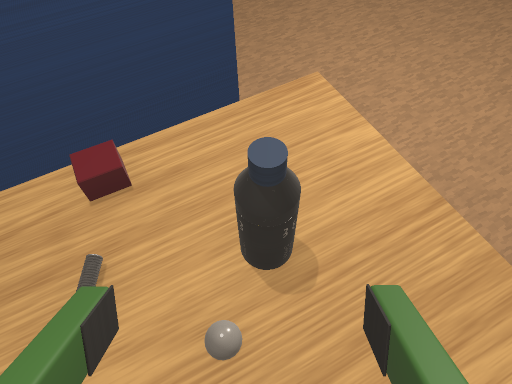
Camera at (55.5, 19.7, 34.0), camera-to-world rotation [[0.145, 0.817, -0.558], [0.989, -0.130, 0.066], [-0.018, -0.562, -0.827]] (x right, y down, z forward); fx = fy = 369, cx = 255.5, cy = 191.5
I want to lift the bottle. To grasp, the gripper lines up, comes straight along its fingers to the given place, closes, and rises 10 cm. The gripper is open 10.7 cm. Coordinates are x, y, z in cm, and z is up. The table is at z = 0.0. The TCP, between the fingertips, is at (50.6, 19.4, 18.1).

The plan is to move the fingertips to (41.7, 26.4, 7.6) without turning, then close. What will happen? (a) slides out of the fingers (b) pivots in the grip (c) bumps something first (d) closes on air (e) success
c

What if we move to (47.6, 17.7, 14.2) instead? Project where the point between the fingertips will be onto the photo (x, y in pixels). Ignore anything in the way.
(207, 279)

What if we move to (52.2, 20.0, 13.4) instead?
(259, 364)
